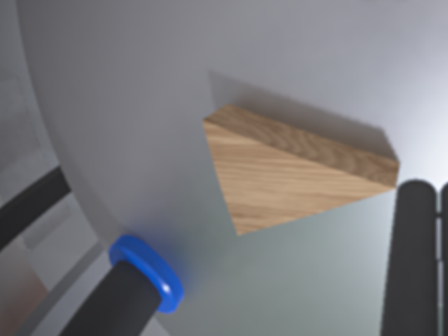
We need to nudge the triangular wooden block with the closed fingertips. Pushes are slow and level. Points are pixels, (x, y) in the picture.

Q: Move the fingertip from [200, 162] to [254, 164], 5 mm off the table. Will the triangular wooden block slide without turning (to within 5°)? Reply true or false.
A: true
